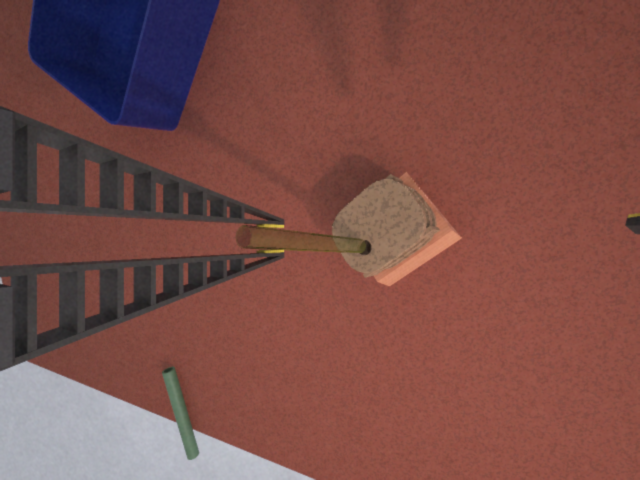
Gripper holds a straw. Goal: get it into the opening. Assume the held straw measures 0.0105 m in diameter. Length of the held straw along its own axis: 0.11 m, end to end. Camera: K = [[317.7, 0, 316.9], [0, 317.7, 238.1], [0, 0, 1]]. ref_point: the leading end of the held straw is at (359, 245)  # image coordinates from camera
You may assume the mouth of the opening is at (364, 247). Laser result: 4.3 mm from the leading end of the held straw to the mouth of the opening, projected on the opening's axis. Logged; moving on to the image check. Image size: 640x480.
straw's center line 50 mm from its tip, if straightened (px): (323, 247)
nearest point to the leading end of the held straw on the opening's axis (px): (361, 247)

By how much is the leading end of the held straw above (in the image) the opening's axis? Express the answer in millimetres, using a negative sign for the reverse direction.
+1

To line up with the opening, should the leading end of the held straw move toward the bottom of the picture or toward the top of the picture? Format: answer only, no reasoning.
down

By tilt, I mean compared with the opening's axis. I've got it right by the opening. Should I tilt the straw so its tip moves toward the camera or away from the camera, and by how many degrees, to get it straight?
Tip away from the camera, 2°

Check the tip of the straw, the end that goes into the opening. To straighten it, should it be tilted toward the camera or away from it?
Away from it
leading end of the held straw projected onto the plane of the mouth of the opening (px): (361, 245)
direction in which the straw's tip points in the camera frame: [0.58, 0.06, 0.82]
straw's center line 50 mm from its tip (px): (320, 242)

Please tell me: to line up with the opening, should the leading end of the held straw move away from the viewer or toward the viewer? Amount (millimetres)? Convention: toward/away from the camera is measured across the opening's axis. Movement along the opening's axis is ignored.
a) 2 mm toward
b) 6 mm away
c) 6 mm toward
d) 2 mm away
a

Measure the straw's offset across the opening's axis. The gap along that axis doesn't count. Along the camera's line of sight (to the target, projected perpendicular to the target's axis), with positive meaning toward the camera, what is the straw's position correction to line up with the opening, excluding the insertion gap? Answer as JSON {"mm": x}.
{"mm": 2}
